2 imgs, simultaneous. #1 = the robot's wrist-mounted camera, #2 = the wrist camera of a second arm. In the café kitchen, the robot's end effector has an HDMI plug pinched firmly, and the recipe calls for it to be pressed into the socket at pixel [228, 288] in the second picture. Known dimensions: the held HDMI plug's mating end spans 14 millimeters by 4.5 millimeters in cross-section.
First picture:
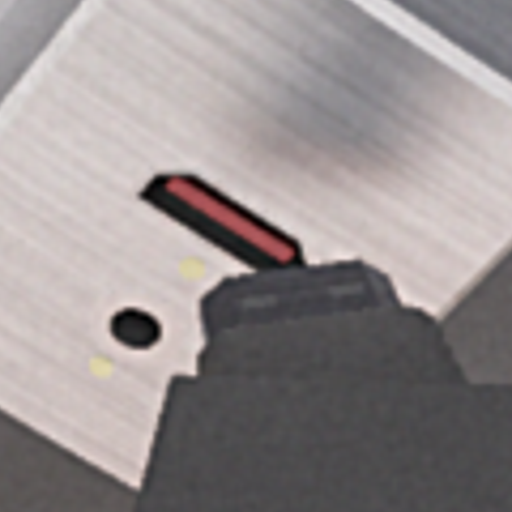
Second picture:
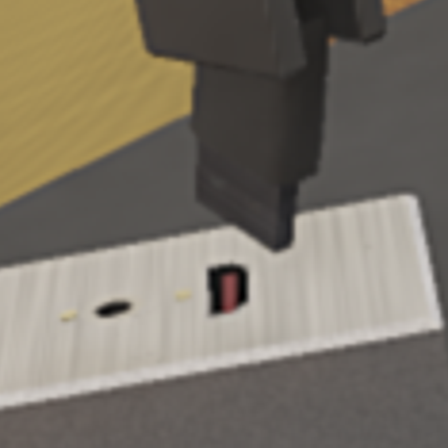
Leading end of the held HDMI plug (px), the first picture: [293, 291]
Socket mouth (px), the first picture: [229, 226]
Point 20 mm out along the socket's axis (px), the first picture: [196, 393]
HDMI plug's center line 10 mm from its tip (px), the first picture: [321, 365]
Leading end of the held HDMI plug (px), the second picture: [249, 222]
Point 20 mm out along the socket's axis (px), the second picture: [193, 125]
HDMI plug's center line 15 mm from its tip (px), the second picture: [257, 103]
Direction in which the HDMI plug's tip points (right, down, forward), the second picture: [-0.06, 0.81, 0.58]
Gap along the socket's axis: 9.1 mm
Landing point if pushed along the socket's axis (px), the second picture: [264, 296]
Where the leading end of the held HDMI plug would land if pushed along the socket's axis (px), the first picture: [303, 219]
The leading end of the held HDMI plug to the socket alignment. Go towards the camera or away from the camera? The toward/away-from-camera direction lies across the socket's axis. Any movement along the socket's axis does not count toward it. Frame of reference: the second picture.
Away
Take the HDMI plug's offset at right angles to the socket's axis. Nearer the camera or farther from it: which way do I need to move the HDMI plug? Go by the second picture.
Farther from it.
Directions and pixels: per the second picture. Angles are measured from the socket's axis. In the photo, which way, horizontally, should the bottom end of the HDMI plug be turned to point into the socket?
Right
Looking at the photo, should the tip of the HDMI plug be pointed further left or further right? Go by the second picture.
It should be pointed further right.
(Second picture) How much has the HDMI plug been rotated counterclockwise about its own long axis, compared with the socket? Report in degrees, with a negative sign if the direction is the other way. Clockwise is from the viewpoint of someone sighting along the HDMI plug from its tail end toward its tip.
+38
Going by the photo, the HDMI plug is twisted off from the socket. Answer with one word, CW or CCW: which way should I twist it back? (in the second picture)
CW
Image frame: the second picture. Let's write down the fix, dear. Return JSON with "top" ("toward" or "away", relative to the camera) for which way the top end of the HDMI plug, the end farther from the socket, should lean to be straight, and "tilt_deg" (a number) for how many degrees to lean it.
{"top": "away", "tilt_deg": 10}
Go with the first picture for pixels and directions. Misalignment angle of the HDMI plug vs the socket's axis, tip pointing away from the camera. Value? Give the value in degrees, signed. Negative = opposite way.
+9
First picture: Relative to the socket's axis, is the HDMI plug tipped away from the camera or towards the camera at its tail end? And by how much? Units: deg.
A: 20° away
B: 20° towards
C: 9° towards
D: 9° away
C
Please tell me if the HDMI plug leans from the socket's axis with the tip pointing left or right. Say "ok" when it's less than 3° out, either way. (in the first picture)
Left
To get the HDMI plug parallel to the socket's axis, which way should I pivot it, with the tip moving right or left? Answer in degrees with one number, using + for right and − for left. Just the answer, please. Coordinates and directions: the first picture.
+14
